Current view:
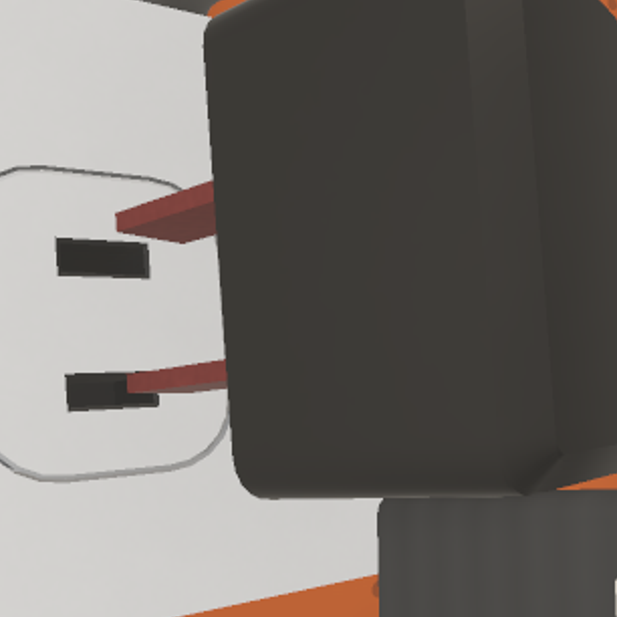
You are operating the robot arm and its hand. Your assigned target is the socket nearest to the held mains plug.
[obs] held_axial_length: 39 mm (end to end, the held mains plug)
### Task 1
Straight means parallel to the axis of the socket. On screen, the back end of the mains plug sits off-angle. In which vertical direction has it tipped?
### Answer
Up
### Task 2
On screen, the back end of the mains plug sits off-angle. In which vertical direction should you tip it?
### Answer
Down
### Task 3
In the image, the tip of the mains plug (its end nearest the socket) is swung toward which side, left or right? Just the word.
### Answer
left
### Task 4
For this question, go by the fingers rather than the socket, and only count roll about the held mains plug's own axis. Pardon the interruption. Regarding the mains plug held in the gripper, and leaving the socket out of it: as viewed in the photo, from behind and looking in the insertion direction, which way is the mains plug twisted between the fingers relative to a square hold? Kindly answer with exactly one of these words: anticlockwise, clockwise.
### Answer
anticlockwise
